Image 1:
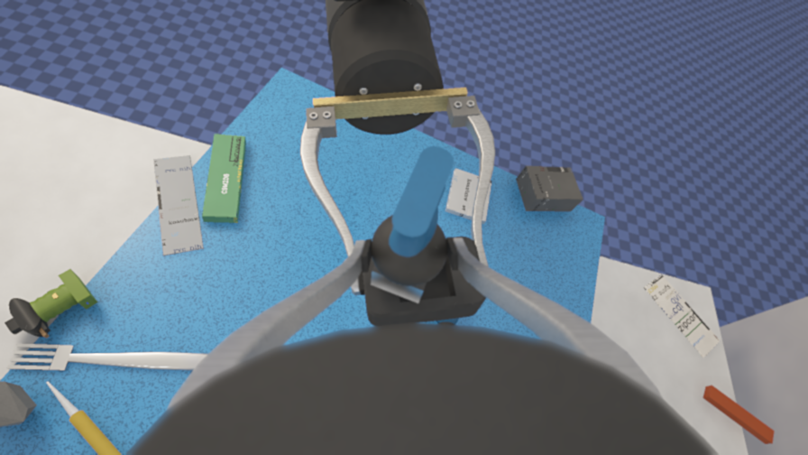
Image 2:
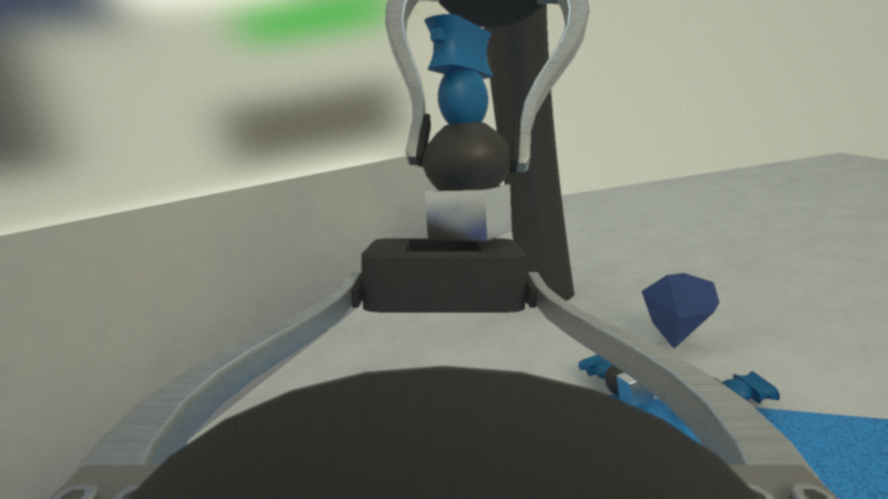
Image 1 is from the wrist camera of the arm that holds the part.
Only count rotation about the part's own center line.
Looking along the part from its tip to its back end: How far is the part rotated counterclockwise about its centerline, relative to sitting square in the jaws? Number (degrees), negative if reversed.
21
